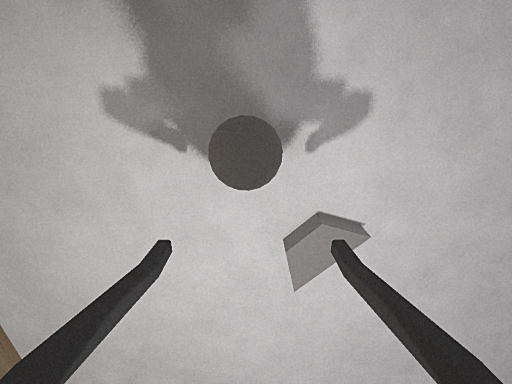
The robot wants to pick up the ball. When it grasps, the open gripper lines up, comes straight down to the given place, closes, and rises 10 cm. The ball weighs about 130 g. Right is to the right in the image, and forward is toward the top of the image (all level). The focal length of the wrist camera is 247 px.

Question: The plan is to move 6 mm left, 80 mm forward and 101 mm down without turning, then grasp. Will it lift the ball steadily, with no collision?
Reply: No.
